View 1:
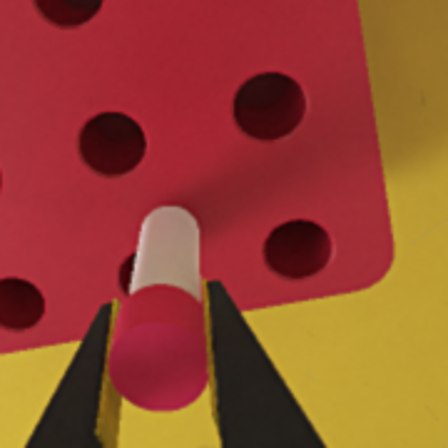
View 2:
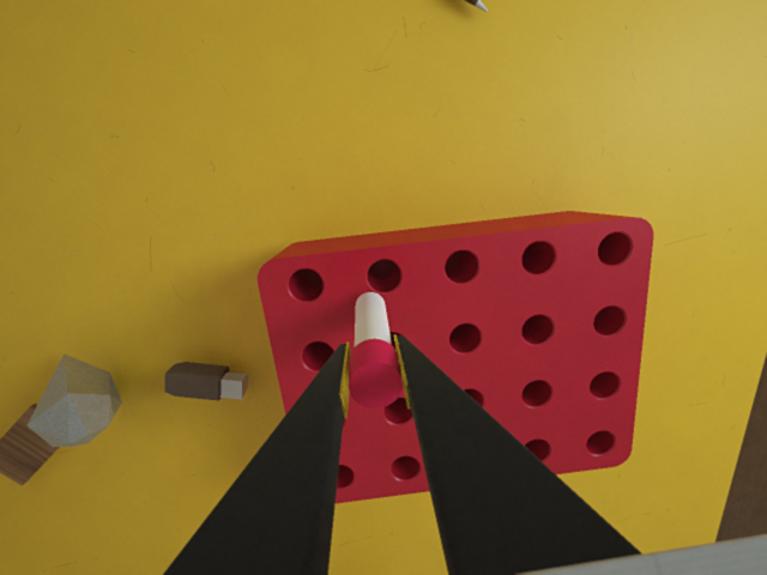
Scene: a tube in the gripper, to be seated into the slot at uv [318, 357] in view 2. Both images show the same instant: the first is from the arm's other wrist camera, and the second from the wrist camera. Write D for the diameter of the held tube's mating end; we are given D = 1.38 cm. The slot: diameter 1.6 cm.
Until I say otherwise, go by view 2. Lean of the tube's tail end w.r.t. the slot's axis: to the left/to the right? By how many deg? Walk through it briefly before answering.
Tip at [370, 305]
50 mm back along its center line: [374, 362]
If it were straight, that would be at [372, 351]
The difference has a component of 3.1 px to the right
At about 2.94 px/mm, that's 3.1 / 2.94 = 1.1 mm
Its tail end leans asin(1.1 / 50) = 1° that way, so its tip points to the left
Answer: right, 1°

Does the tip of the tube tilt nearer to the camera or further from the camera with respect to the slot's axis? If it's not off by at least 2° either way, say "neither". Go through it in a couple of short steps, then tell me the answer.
If it were straight, the tube would be seen about 18° from end-on
It's seen about 23° from end-on
Its tail end leans 23 - 18 = 5° further from the camera, so its tip points nearer to the camera
Answer: nearer

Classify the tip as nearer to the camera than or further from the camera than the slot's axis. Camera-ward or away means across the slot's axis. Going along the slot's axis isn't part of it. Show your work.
View 2: tip at [370, 305], slot at [318, 357]
View 1: tip at [170, 231], slot at [269, 107]
Let g be the gap along the axis, d the offset away from view 2's camera, and s the offset to the right in view 2
s ≈ 21.2 mm
In view 2 it looks -29.0 mm out along the axis: 0.46 g + 0.88 d - 0.11 s = -29.0
In view 1 it looks 18.2 mm out along the axis: 0.29 g - 0.86 d - 0.42 s = 18.2
Solving: g = 1.4 mm, d = -31.0 mm
Answer: nearer

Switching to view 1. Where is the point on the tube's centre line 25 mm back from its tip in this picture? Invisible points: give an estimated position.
[166, 273]

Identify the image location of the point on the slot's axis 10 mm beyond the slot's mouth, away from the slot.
[275, 120]

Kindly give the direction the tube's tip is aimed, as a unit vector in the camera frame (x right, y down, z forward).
[0.15, -0.31, 0.94]

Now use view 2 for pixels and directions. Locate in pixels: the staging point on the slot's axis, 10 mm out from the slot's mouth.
[315, 366]

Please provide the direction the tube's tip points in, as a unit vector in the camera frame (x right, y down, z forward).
[-0.06, -0.34, 0.94]

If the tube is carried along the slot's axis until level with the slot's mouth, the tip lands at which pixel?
[370, 303]

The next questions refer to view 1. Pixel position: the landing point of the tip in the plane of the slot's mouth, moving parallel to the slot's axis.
[170, 228]
